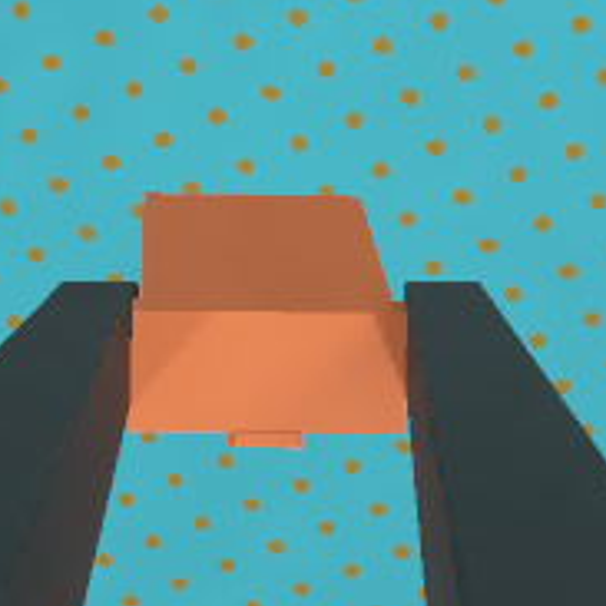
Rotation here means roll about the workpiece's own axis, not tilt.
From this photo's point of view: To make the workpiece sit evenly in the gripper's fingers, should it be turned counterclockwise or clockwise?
counterclockwise
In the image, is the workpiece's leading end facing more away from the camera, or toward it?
away
